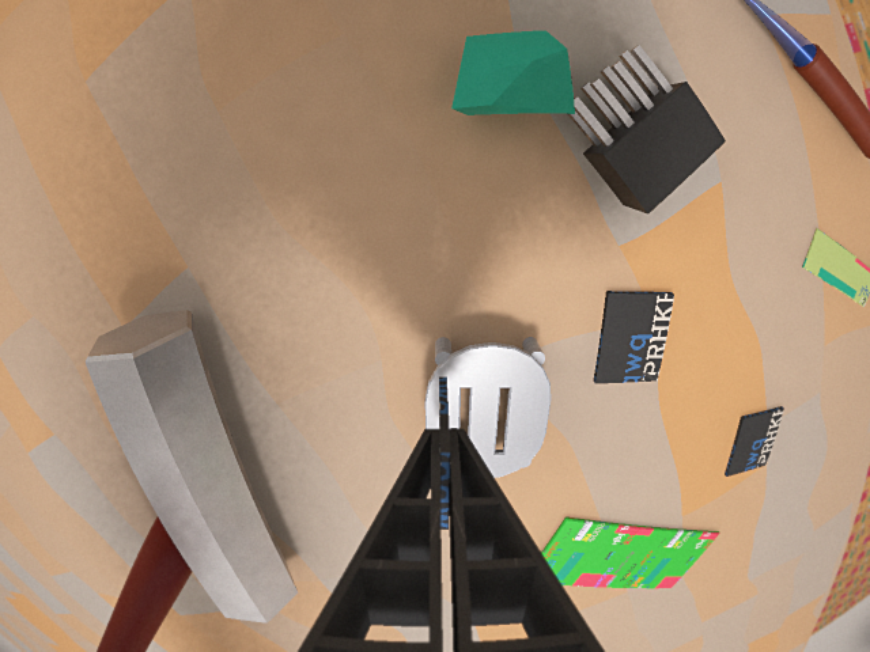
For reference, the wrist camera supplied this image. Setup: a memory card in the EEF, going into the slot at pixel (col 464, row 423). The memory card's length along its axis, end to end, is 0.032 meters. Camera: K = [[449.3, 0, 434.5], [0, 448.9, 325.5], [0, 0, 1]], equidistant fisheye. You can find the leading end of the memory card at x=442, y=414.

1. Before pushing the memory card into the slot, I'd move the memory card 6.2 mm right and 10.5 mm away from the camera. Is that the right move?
Yes. It's already straight, so go ahead.
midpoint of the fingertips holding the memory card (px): x=443, y=456
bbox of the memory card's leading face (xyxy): [438, 376, 447, 448]
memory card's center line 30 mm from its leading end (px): x=444, y=488
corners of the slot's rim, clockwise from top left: x=461, y=388, x=470, y=388, x=467, y=454, x=458, y=454
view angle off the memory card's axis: 34°
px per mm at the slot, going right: 3.3
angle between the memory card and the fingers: 0°
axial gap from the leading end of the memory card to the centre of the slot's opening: 10.0 mm
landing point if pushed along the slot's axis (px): x=442, y=395
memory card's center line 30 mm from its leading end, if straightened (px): x=444, y=488
